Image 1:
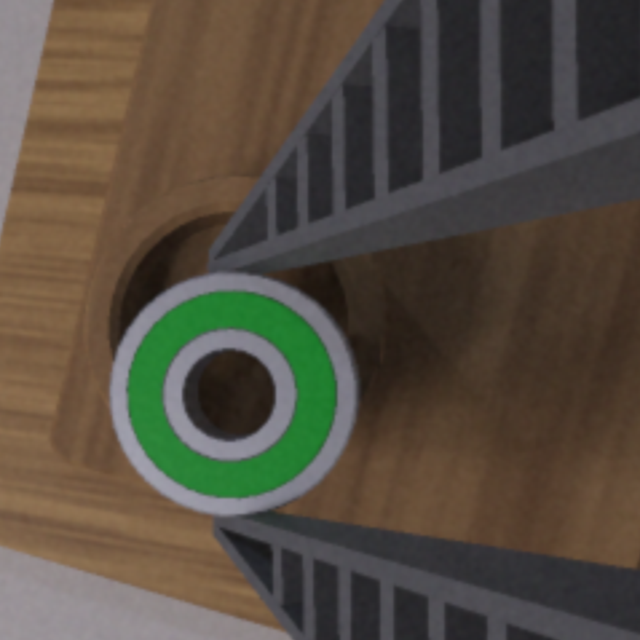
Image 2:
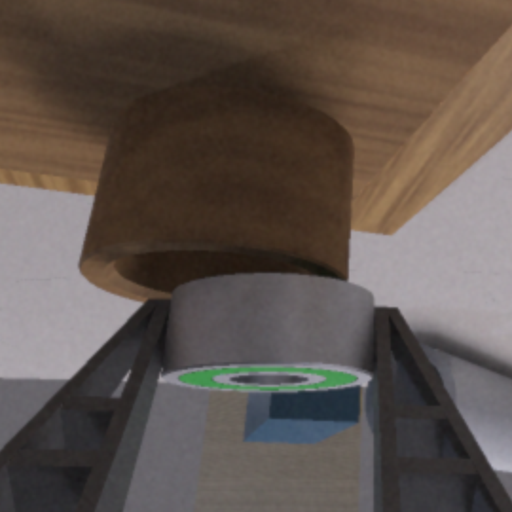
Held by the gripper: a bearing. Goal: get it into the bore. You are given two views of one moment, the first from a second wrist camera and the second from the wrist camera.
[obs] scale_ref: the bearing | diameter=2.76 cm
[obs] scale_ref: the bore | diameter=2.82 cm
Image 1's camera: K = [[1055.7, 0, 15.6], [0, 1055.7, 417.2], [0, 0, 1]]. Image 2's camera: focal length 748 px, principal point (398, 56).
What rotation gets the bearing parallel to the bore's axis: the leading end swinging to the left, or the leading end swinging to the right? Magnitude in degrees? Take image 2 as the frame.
right, 2°
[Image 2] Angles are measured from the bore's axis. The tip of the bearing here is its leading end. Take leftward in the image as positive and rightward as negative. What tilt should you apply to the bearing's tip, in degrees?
-2°
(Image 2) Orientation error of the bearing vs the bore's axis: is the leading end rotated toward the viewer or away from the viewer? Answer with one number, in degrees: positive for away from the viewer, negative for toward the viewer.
-1
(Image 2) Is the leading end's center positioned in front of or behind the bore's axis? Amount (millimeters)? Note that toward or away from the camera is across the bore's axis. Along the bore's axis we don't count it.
in front, 2.4 mm
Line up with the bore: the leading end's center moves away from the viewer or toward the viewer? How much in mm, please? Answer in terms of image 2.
away, 2.4 mm
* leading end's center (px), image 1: (240, 391)
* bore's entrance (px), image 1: (228, 324)
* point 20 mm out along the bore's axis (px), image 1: (207, 313)
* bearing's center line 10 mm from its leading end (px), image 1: (229, 394)
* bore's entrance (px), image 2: (216, 283)
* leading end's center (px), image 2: (274, 298)
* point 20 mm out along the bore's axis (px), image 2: (194, 442)
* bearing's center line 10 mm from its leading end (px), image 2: (269, 376)
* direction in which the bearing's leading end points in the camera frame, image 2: [-0.02, -0.86, 0.50]
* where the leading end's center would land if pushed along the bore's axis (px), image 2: (276, 282)
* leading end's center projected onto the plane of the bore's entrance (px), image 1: (242, 391)
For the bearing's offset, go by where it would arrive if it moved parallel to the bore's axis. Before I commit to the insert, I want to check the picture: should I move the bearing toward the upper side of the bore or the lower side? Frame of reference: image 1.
Move it toward the upper side in the picture.
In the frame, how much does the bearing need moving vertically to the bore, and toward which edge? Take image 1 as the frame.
8.3 mm, toward the top edge
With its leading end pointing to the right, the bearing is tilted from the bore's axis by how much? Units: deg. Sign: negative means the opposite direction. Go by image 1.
2
